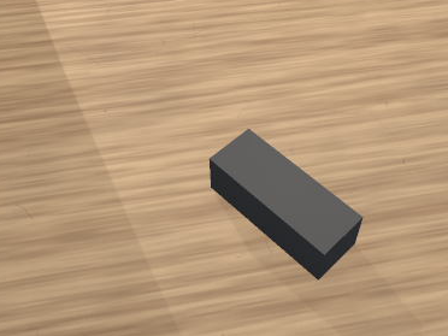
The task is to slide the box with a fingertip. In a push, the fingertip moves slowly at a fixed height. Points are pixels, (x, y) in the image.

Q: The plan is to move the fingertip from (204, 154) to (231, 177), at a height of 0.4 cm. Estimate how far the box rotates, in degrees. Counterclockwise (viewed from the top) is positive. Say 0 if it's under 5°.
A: 0
